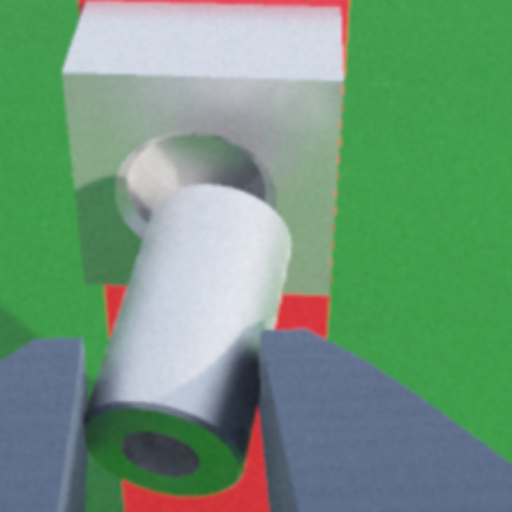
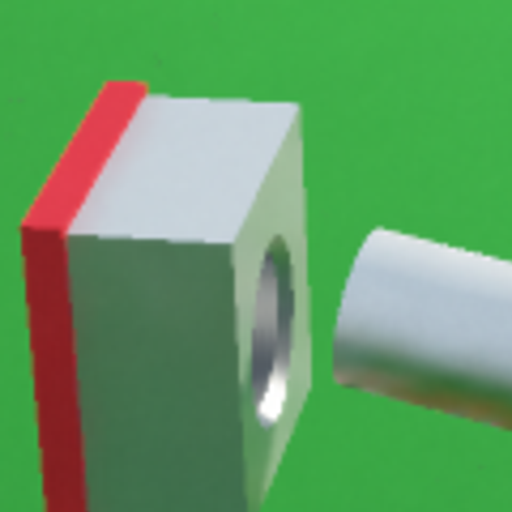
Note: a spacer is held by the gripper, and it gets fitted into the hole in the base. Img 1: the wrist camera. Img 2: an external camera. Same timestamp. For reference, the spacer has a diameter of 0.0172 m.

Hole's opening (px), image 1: (195, 197)
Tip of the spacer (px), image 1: (220, 234)
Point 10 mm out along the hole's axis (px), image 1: (187, 250)
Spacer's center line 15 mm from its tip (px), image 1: (192, 336)
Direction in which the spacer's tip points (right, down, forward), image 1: [0.23, -0.66, 0.71]
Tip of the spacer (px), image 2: (360, 306)
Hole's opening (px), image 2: (273, 331)
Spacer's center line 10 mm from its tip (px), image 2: (448, 330)
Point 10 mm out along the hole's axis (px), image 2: (365, 337)
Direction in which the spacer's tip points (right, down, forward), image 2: [-0.93, -0.26, 0.25]
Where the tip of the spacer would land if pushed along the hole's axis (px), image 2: (280, 301)
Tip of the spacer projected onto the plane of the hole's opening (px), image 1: (225, 188)

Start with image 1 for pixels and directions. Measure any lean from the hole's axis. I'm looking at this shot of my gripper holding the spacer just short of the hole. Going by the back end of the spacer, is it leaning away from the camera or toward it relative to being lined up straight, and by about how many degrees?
Away from the camera, 9°

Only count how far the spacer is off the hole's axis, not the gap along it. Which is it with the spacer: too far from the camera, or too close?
Too close to the camera, 2.0 mm.

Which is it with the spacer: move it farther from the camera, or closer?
Move it farther from the camera, 2.0 mm.

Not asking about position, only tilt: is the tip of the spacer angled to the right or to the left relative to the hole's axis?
Right

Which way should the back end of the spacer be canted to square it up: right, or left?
It should be canted right.

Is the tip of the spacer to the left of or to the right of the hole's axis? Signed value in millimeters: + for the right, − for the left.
3.7

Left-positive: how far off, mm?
-3.7 mm
